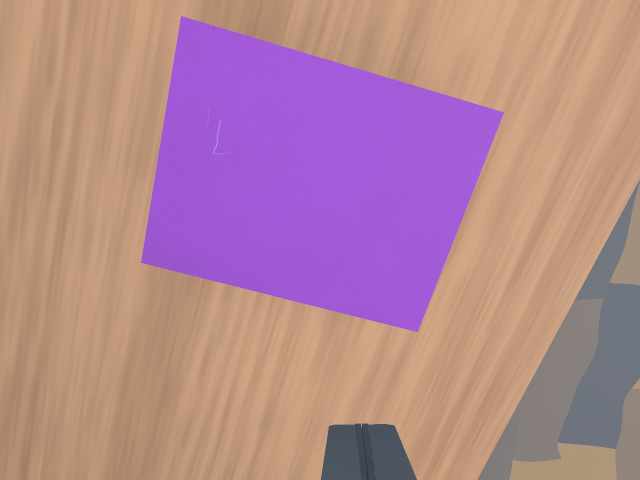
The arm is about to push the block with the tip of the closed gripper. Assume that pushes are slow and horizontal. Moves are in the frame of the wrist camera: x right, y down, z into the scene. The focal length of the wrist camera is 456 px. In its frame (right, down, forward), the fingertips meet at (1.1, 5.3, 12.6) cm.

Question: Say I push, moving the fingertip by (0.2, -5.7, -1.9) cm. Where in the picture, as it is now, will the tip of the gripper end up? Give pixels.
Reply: (377, 223)

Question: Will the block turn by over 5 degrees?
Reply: Yes

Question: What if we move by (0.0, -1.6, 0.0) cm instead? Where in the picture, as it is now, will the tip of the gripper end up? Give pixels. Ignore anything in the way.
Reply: (361, 373)

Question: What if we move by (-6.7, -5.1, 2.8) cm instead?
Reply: (154, 246)
